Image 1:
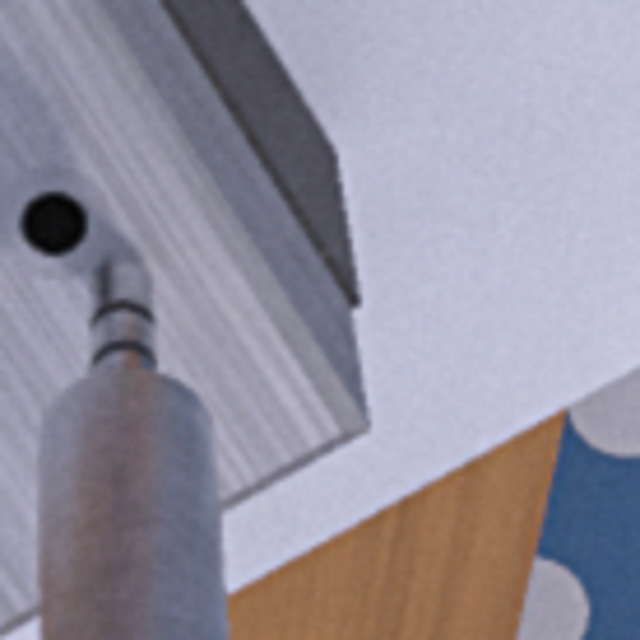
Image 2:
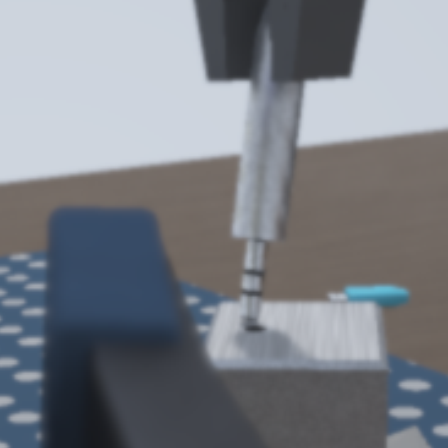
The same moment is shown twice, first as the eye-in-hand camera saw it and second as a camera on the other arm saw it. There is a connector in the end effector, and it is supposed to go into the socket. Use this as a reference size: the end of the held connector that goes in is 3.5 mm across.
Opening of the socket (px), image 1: [54, 223]
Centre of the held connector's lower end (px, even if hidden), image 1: [121, 281]
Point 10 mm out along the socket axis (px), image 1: [51, 292]
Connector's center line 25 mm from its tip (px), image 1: [131, 578]
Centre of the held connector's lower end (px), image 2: [248, 319]
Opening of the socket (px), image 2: [255, 329]
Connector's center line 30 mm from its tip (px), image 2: [269, 145]
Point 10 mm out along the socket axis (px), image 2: [255, 271]
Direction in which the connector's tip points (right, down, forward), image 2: [-0.11, 0.99, 0.08]
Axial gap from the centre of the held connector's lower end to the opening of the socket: 0.4 mm
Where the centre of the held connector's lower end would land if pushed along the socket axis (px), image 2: [248, 322]
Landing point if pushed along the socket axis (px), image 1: [121, 278]
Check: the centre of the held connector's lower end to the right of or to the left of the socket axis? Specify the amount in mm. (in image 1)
Right, 3.7 mm
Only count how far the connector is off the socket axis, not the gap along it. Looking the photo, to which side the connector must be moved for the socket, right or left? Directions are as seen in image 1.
Left
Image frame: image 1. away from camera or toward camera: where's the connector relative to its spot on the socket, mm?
away from camera, 3.1 mm
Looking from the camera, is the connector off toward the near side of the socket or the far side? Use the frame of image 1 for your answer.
Far side
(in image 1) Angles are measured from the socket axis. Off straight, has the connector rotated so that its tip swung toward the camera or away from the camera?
Toward the camera
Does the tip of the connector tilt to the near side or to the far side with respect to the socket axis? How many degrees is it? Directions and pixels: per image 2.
Near side, 12°
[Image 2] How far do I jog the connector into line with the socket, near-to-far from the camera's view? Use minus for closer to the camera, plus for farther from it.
-4.6 mm
